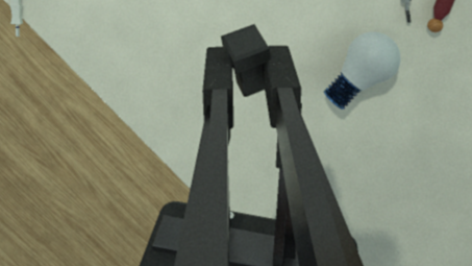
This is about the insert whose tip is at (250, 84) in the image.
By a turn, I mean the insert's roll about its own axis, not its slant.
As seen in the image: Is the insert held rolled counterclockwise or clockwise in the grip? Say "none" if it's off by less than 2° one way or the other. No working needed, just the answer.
counterclockwise
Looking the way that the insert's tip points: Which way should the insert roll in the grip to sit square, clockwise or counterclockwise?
clockwise
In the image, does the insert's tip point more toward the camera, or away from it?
away
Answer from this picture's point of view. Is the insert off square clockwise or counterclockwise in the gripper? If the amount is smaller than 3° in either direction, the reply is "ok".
counterclockwise
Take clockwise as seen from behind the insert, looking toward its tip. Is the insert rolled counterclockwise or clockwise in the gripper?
counterclockwise
